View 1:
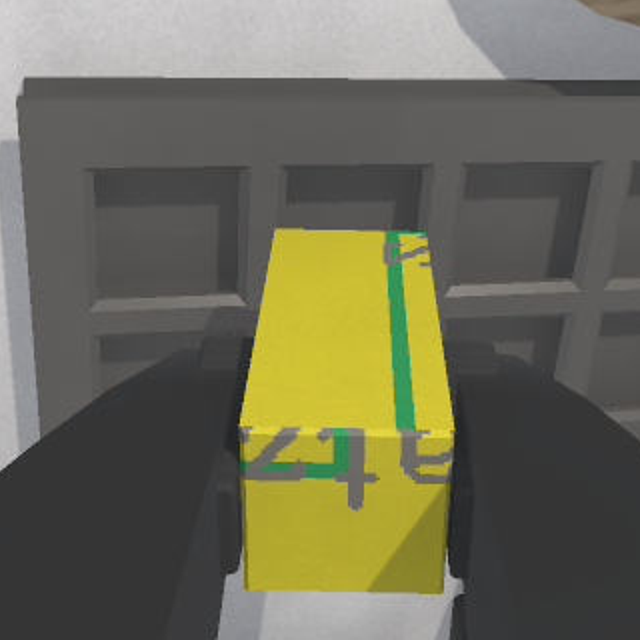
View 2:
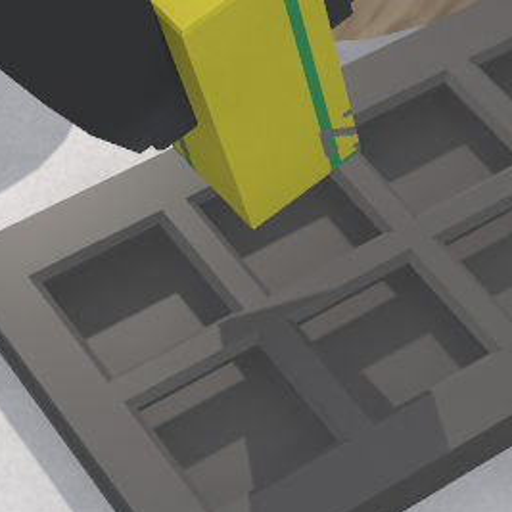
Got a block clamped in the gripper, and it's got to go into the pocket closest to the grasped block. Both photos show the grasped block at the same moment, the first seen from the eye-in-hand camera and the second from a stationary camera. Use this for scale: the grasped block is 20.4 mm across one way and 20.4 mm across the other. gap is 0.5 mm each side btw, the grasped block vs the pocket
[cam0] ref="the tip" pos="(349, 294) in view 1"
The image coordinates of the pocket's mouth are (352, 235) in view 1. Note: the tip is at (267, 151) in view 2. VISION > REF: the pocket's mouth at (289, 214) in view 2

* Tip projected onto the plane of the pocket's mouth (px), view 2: (269, 225)
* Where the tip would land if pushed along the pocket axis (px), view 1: (328, 236)
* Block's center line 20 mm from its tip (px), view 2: (238, 64)
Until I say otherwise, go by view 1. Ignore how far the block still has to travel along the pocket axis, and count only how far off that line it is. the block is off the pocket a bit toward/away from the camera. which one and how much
toward, 1.4 mm
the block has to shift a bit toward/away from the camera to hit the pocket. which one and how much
away, 1.4 mm
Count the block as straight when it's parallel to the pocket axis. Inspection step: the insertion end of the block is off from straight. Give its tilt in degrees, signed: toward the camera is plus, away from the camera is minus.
-5.7°
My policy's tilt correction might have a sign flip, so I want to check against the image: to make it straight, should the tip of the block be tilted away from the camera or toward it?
The tip should be tilted toward the camera.
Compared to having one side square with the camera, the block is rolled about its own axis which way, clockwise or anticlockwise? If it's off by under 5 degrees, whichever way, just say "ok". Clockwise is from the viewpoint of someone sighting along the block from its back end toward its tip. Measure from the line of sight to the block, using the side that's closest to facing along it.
ok
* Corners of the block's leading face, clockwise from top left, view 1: (279, 230), (421, 233), (415, 354), (280, 352)
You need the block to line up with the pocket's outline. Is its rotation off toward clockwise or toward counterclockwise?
It's off toward counterclockwise.
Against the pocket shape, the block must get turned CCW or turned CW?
CW
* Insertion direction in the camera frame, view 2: [-0.05, 0.53, 0.85]
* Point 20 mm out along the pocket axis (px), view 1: (380, 303)
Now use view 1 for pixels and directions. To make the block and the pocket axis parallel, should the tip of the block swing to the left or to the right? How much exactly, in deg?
Left, 10.1 degrees
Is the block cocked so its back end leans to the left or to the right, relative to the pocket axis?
Left
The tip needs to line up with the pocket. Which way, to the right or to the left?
Right
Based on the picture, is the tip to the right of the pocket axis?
No
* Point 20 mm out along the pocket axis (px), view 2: (288, 127)
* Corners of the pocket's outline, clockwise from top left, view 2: (196, 200), (307, 145), (382, 229), (270, 288)
